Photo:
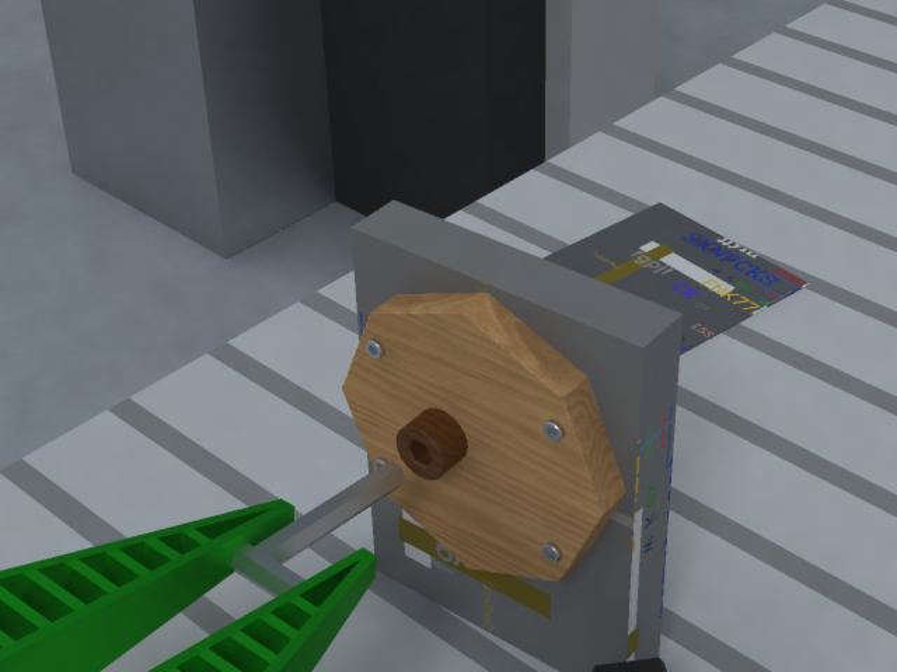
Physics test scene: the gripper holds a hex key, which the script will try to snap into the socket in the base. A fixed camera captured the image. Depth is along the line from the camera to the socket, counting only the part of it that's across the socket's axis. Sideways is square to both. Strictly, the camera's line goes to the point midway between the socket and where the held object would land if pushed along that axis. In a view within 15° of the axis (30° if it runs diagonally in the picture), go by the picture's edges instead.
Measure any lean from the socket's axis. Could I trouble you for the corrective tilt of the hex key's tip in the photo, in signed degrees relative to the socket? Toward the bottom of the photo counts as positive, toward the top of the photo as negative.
-5°
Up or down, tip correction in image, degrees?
Up 5°
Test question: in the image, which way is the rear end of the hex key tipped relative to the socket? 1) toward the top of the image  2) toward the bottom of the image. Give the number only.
1
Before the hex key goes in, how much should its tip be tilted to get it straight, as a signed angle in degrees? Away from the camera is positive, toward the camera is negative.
-6°
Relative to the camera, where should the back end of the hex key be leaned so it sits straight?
Away from the camera
